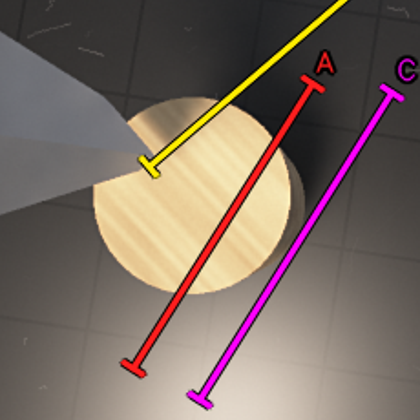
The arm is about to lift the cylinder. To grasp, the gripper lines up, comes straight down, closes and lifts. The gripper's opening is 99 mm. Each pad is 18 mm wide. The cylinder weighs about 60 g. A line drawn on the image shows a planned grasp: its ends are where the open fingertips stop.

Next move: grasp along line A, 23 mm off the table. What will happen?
It's held firmly, and lifts cleanly.
